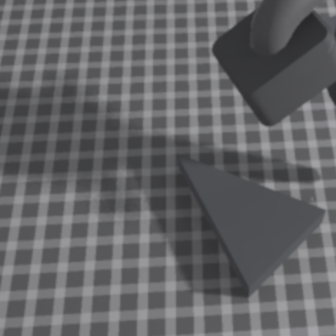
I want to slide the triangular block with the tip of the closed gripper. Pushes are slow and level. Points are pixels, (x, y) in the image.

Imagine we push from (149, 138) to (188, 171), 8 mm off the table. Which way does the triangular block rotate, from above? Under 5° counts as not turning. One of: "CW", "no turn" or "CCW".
no turn
